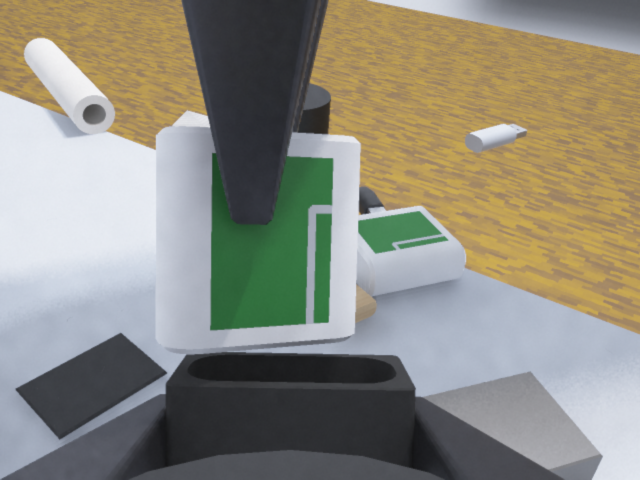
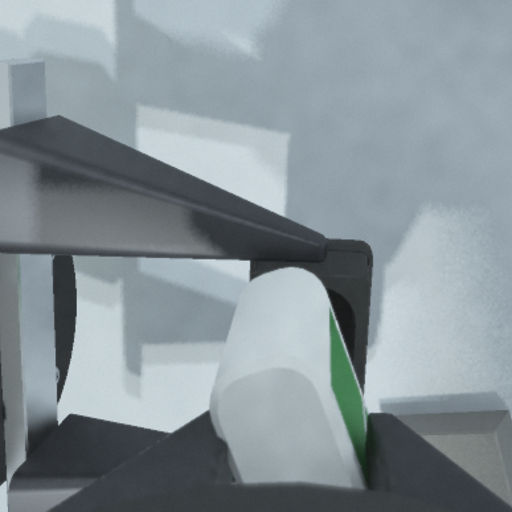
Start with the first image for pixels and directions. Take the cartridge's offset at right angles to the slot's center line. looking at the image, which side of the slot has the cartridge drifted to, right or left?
left
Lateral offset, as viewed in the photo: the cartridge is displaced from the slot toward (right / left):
Left
